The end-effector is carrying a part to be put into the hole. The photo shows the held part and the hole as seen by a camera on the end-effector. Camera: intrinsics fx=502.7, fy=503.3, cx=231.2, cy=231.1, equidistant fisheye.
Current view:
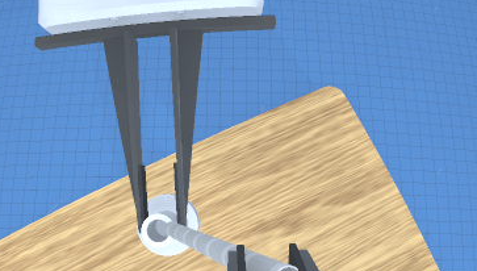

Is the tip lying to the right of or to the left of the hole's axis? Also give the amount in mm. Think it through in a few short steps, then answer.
Tip at [171, 228], hole at [158, 230]
Gap along the axis ≈ 2.9 mm
Pushed straight in, it lands at [172, 228]
Its miss has a component of 14.1 px to the right
Scale that way ≈ 1.98 px/mm
Offset = 14.1 / 1.98 = 7.1 mm
So: 7.1 mm right
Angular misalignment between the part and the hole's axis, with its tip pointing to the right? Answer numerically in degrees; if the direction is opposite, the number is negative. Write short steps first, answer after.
Tip at [171, 228]
50 mm back along its center line: [194, 239]
If it were straight, that would be at [156, 239]
The difference has a component of 37.0 px to the right
At about 2.51 px/mm, that's 37.0 / 2.51 = 14.7 mm
Its tail end leans asin(14.7 / 50) = 17° that way, so its tip points to the left
So: -17
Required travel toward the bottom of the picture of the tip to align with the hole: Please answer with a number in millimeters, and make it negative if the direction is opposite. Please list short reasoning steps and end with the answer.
Tip at [171, 228], hole at [158, 230]
Gap along the axis ≈ 2.9 mm
Pushed straight in, it lands at [172, 228]
Its miss has a component of 2.4 px toward the top of the picture
Scale that way ≈ 2.0 px/mm
Offset = 2.4 / 2.0 = 1.2 mm
So: 1.2
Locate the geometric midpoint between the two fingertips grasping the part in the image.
[266, 267]
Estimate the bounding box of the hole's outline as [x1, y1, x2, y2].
[146, 219, 169, 242]
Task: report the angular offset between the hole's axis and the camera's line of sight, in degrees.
10
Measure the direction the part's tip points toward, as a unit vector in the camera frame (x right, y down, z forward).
[-0.29, -0.09, 0.95]
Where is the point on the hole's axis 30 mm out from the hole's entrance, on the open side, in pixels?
[148, 236]
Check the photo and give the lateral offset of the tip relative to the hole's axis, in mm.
7.2
